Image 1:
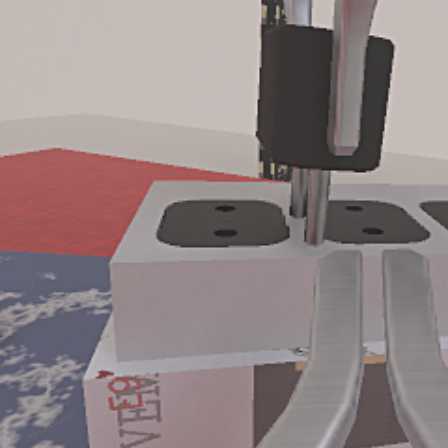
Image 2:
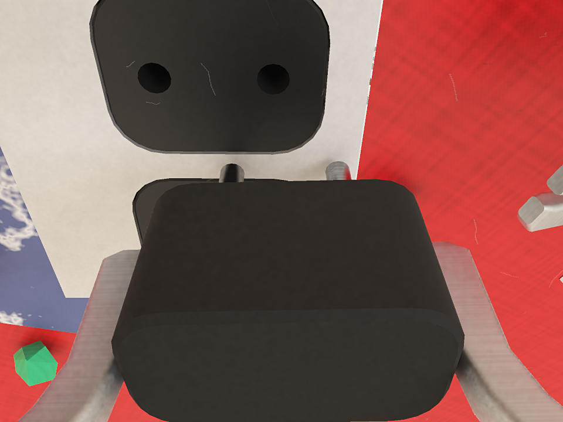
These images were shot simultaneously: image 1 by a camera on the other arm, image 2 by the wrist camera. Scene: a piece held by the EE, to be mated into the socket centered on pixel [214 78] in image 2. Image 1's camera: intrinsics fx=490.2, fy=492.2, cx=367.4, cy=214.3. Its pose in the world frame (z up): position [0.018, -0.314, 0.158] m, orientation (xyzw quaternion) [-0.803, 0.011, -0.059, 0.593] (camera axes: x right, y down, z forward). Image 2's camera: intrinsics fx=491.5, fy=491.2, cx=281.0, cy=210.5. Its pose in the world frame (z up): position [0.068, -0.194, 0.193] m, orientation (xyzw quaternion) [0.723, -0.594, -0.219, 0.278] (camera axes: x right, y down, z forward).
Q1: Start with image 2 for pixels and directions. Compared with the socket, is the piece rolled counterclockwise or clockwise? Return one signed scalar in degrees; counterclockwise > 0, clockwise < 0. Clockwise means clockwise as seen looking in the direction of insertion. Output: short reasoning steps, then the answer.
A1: Across its tip, its midline runs from (221, 172) to (348, 169)
Matched to the socket, that would run from (220, 170) to (348, 171)
So it's rolled about 2° counterclockwise
Final answer: +2
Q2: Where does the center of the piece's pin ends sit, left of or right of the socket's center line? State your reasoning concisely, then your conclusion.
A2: Tip at (284, 170), socket at (214, 79)
Gap along the axis ≈ 1.5 mm
Pushed straight in, it lands at (284, 165)
Its miss has a component of 75.5 px right
Scale that way ≈ 5.83 px/mm
Offset = 75.5 / 5.83 = 13.0 mm
Final answer: right
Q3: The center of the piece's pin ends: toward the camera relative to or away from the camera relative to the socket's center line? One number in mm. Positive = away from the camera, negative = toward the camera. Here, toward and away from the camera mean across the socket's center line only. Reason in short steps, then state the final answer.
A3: Image 2: tip at (284, 170), socket at (214, 79)
Image 1: tip at (305, 229), socket at (362, 219)
Let g be the gap along the axis, d the offset away from image 2's camera, and s the offset to the right in image 2
s ≈ 13.0 mm
In image 2 it looks 12.9 mm out along the axis: 0.46 g + 0.88 d - 0.15 s = 12.9
In image 1 it looks -3.4 mm out along the axis: 0.95 g - 0.06 d - 0.29 s = -3.4
Solving: g = 1.4 mm, d = 16.1 mm
Final answer: +16.1
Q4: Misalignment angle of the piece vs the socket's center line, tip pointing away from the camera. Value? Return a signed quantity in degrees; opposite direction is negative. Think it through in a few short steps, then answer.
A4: If it were straight, the piece would be seen about 37° from end-on
It's seen about 34° from end-on
Its rear end leans 37 - 34 = 3° toward the camera, so its tip points away from the camera
Final answer: +3
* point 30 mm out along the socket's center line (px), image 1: (372, 102)
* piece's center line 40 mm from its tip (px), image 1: (321, 46)
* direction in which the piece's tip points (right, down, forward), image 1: [-0.12, 0.96, 0.27]
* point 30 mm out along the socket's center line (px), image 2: (190, 199)
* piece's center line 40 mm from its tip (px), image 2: (287, 361)
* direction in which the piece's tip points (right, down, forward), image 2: [0.00, -0.63, 0.78]
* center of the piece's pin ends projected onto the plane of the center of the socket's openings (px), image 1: (304, 235)
